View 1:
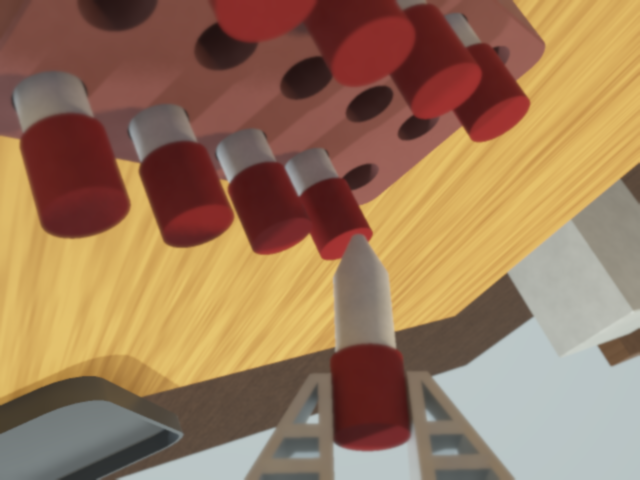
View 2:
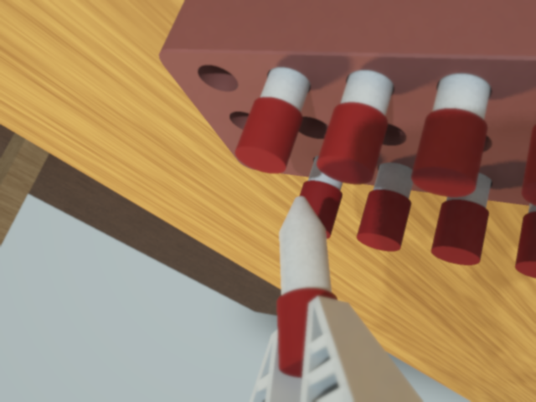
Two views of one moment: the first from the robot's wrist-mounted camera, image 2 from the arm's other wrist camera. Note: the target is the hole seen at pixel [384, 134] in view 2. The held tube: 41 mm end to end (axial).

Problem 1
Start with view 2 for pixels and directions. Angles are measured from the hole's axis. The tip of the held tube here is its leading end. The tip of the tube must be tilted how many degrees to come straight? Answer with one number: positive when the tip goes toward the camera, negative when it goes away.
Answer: +16.8°
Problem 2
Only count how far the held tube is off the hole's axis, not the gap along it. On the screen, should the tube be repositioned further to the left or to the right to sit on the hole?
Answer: It should be repositioned further to the right.
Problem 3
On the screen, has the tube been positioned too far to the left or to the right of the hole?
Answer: It has been positioned too far to the left.
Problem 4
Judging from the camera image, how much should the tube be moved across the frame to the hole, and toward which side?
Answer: 15.7 mm toward the right
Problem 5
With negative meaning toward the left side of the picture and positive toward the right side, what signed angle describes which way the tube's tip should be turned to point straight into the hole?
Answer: +18.4°
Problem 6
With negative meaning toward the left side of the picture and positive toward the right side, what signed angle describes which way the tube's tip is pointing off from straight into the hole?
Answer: -18.4°
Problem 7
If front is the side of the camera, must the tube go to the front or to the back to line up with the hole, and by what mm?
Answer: To the back, 7.7 mm.
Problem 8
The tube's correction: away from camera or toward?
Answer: Away from the camera.
